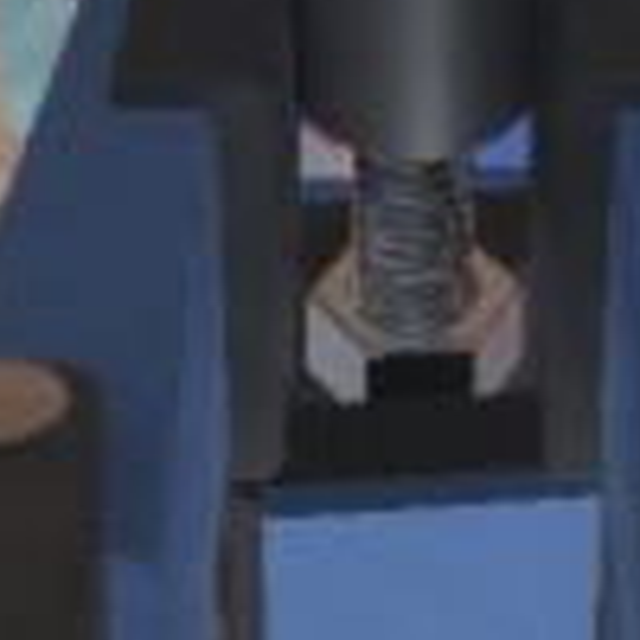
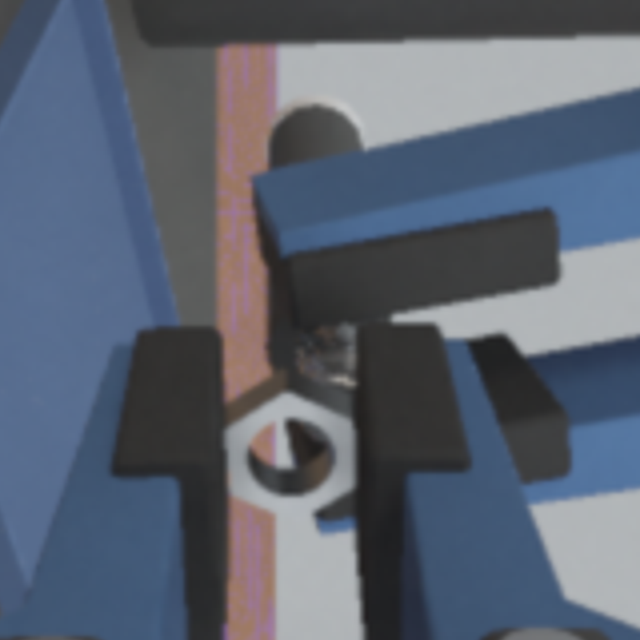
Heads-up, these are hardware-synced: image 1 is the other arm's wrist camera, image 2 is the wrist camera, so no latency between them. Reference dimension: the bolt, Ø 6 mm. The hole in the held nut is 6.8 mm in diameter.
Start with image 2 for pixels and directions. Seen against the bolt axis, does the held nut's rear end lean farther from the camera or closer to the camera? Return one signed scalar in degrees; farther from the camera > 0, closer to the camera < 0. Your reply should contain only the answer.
0
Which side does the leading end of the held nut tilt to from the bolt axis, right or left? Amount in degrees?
1° left
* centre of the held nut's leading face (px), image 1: [415, 287]
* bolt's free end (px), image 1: [411, 306]
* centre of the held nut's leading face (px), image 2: [289, 429]
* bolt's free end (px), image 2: [334, 412]
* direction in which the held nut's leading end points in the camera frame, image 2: [-0.01, -0.46, 0.89]
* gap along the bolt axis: 2 mm
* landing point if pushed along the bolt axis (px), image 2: [289, 419]
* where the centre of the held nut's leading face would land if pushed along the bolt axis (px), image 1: [415, 260]
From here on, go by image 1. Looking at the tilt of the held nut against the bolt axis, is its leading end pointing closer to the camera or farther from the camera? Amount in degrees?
1° farther
